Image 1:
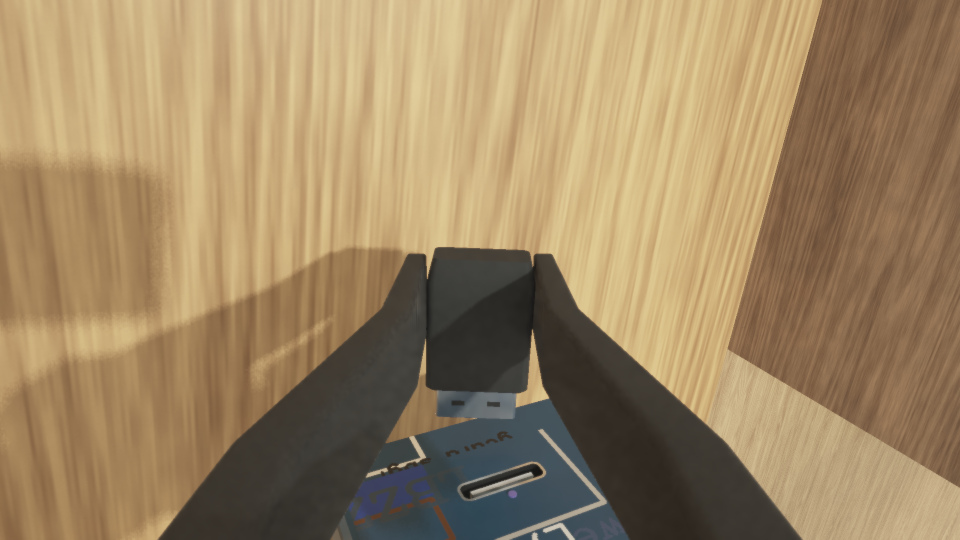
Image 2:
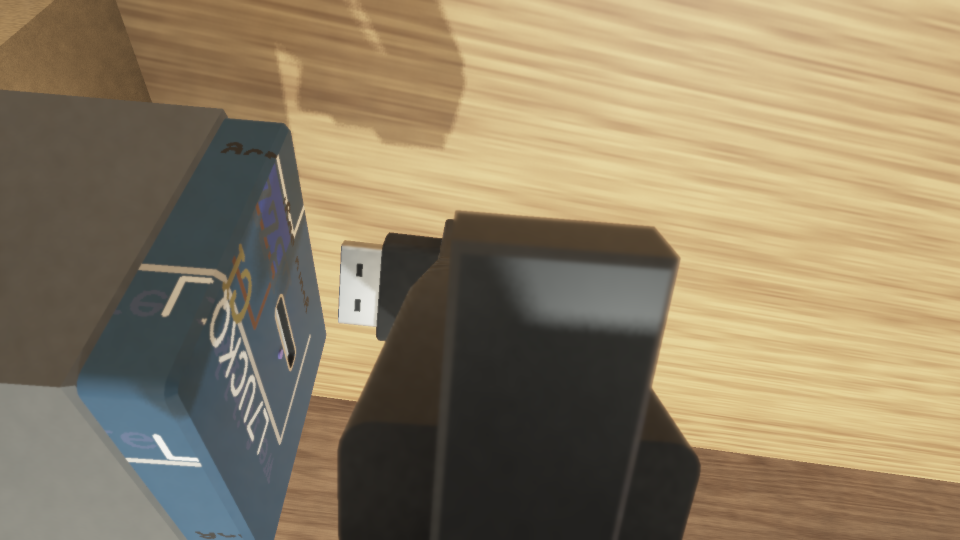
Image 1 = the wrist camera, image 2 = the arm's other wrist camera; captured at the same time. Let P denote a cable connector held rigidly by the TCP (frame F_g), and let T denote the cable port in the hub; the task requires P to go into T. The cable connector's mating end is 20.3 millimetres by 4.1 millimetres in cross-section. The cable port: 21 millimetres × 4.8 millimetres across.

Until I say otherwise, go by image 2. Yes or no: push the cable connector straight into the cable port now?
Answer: No. Twist the cable connector 25° anticlockwise, as seen from its rear end. Shift the cable connector 12.5 mm toward the bottom of the picture and 10.0 mm toward the viewer. Then guide it straight in.
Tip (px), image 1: [475, 413]
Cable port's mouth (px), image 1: [502, 480]
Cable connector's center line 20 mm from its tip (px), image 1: [478, 344]
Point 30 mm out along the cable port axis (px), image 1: [504, 372]
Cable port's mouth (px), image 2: [285, 334]
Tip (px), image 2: [340, 282]
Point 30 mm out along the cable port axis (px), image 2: [425, 344]
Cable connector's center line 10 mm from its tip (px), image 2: [383, 286]
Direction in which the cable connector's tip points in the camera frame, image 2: [-0.99, -0.11, -0.06]
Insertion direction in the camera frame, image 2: [-1.00, -0.08, -0.03]
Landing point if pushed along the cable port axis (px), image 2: [303, 279]
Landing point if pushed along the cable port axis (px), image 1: [475, 441]
